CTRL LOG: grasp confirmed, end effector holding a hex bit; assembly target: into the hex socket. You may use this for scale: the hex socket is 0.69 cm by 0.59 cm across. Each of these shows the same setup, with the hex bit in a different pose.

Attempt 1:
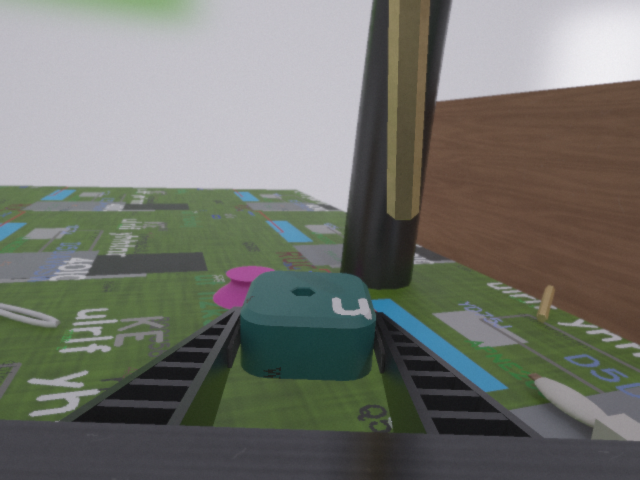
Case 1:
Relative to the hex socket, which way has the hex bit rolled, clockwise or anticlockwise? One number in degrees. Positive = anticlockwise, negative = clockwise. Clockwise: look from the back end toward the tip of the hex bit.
-8

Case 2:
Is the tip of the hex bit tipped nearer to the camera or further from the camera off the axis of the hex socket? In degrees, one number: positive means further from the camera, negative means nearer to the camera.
16

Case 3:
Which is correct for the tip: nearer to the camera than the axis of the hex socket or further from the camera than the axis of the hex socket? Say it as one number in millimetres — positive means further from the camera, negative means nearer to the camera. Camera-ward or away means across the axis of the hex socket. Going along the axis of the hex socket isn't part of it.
-22

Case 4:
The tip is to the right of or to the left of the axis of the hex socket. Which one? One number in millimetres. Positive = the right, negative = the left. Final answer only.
22

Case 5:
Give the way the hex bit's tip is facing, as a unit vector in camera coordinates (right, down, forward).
[0.07, 0.85, 0.52]

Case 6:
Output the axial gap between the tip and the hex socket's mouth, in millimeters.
28 mm

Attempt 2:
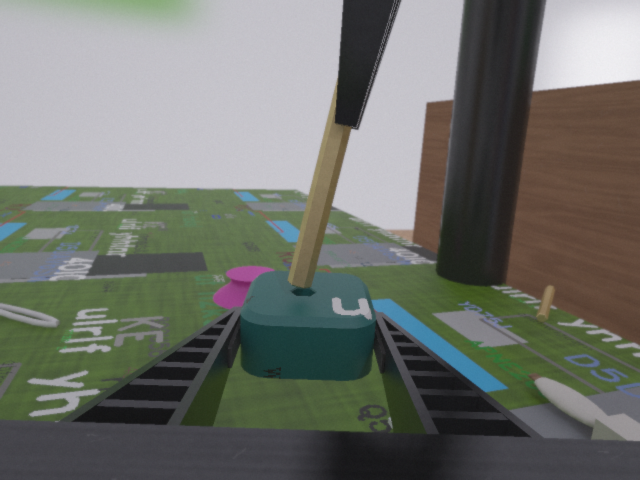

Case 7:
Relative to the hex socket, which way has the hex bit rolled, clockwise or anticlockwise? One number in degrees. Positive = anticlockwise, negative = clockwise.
-8

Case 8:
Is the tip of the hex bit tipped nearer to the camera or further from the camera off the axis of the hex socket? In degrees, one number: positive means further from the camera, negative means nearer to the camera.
-5

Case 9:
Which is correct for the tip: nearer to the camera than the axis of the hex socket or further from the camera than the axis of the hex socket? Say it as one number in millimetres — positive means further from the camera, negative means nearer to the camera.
-3

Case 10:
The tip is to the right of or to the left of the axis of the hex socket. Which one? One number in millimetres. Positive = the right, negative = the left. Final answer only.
-1

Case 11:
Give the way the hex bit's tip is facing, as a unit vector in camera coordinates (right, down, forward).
[-0.24, 0.96, 0.16]

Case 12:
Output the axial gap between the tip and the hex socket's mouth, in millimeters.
3 mm

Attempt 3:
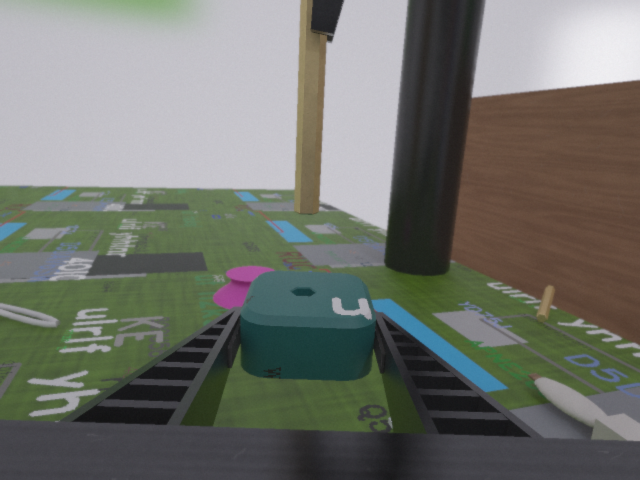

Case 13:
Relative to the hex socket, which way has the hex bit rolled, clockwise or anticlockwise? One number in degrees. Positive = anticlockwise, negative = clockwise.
0

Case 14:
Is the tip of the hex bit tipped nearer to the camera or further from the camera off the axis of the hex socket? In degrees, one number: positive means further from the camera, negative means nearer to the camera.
0

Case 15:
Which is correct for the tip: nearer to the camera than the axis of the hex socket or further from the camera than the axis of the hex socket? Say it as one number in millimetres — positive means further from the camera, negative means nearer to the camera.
0

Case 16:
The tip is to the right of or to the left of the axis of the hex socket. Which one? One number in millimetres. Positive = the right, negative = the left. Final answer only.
0

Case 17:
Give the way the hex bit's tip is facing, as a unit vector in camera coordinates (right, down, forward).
[-0.05, 0.96, 0.27]

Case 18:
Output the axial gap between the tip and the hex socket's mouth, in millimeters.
22 mm
